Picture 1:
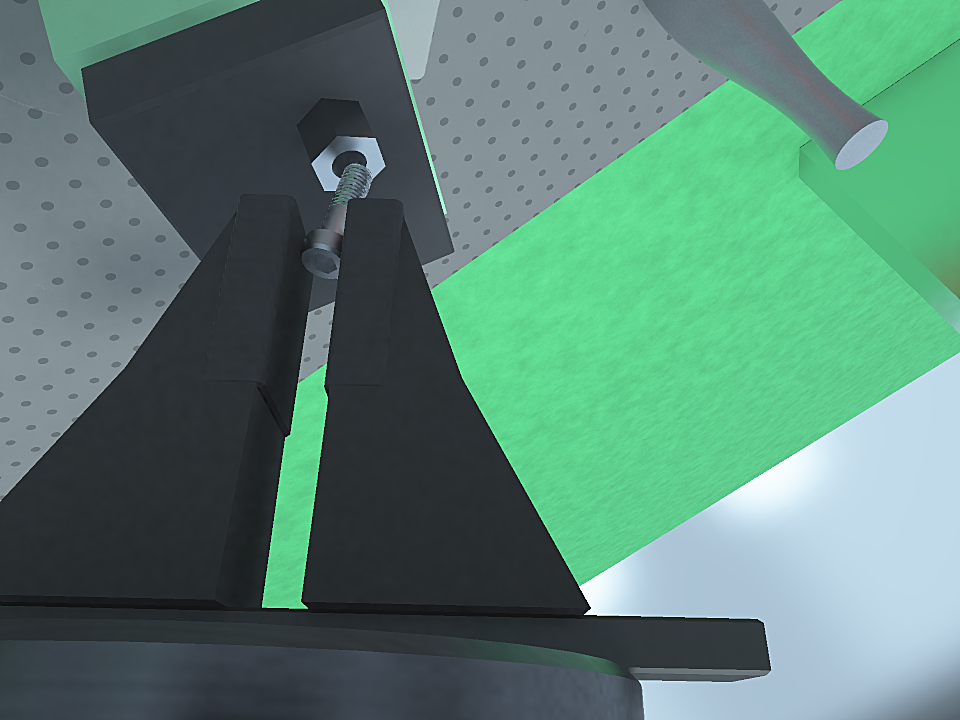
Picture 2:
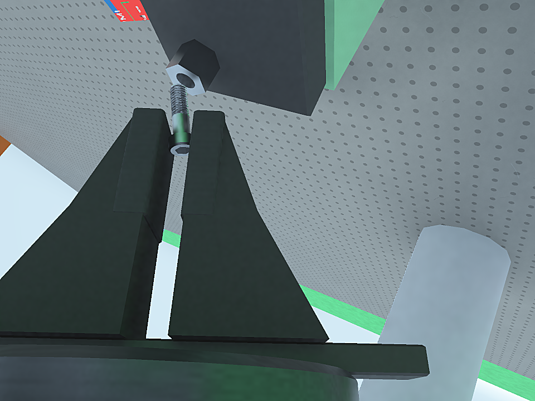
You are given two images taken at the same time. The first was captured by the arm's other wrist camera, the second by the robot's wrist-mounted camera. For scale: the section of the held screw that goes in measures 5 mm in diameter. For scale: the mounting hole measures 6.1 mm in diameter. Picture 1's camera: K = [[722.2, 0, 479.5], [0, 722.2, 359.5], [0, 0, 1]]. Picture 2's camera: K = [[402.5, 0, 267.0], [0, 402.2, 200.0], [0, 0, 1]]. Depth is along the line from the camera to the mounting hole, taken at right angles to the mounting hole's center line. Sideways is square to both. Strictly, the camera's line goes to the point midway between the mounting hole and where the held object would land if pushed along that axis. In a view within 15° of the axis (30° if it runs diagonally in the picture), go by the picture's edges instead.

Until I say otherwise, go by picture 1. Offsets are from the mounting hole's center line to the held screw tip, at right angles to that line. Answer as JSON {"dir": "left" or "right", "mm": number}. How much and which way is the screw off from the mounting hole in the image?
{"dir": "right", "mm": 0.8}

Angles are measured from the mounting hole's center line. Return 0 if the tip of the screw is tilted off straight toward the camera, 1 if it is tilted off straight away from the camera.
1

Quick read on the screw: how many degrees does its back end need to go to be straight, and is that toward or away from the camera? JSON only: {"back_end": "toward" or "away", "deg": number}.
{"back_end": "away", "deg": 9}

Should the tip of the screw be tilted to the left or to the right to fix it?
The tip should be tilted to the left.

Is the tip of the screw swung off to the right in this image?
Yes.
